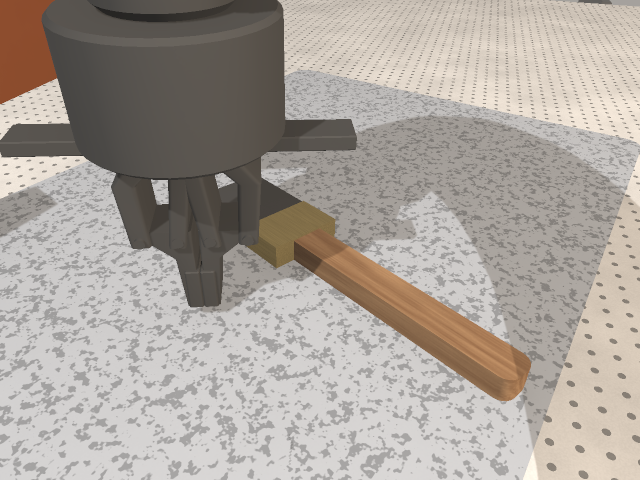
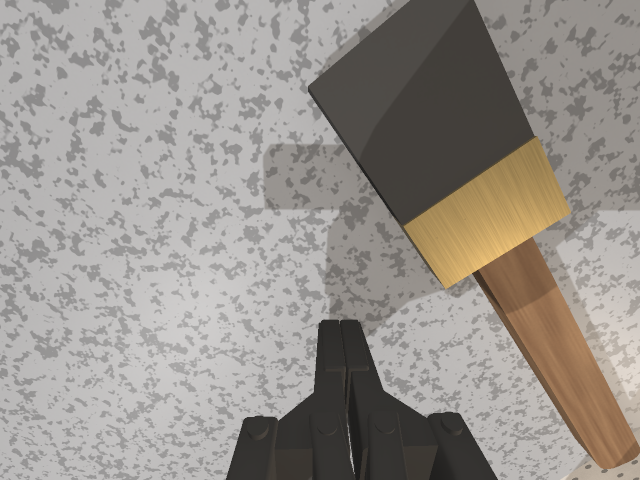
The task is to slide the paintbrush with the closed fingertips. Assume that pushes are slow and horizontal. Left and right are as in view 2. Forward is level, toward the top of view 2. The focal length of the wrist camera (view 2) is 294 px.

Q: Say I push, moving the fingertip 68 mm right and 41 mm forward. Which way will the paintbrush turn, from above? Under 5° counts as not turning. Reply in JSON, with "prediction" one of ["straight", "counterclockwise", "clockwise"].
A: {"prediction": "clockwise"}

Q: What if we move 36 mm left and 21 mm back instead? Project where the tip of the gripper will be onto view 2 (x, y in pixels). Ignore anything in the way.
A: (241, 393)

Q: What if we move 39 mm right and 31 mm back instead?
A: (435, 406)
